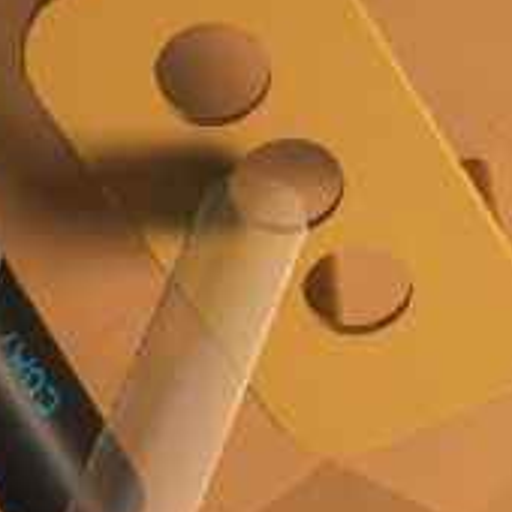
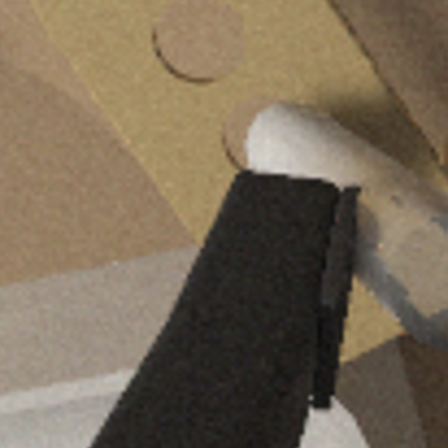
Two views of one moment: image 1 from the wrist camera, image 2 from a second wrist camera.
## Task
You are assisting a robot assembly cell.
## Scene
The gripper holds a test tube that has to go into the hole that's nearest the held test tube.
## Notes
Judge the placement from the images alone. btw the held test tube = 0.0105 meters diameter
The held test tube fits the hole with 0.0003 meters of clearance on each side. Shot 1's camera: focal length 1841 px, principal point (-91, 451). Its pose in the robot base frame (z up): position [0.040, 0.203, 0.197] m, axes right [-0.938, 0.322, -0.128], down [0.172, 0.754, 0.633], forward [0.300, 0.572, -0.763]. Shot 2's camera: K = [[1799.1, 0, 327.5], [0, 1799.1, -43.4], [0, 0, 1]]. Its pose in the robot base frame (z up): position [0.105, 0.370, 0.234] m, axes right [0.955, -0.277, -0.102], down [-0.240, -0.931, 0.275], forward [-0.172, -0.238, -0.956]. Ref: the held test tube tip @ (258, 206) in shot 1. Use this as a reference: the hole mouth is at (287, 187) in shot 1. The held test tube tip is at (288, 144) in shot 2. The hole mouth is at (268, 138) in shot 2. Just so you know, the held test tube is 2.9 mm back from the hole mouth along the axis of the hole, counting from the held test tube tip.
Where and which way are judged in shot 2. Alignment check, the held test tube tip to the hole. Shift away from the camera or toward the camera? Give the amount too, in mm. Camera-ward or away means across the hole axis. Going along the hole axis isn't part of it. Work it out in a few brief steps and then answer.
Shot 2: tip at (288, 144), hole at (268, 138)
Shot 1: tip at (258, 206), hole at (287, 187)
Let g be the gap along the axis, d the offset away from shot 2's camera, and s the offset to the right in shot 2
s ≈ 2.5 mm
In shot 2 it looks -0.2 mm out along the axis: 0.39 g + 0.92 d - 0.01 s = -0.2
In shot 1 it looks 1.7 mm out along the axis: 0.52 g - 0.77 d - 0.37 s = 1.7
Solving: g = 2.9 mm, d = -1.4 mm
Answer: Away, 1.4 mm

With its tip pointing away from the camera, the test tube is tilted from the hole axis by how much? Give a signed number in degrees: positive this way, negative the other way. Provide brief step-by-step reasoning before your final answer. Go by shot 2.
Tip at (288, 144)
50 mm back along its center line: (378, 219)
If it were straight, that would be at (221, 349)
The difference has a component of 156.6 px toward the camera
At about 9.93 px/mm, that's 156.6 / 9.93 = 15.8 mm
Its rear end leans asin(15.8 / 50) = 18° that way, so its tip points away from the camera
Answer: 18

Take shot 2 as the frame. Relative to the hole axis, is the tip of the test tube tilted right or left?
Left
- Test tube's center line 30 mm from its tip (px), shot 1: (163, 435)
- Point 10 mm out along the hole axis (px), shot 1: (290, 242)
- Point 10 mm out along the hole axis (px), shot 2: (256, 171)
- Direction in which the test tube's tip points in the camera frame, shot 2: [-0.18, -0.03, 0.98]
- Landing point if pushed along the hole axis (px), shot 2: (291, 135)
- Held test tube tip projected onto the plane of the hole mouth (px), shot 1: (257, 191)

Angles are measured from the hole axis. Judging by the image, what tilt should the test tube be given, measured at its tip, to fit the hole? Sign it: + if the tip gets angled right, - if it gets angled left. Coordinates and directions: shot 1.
-18°
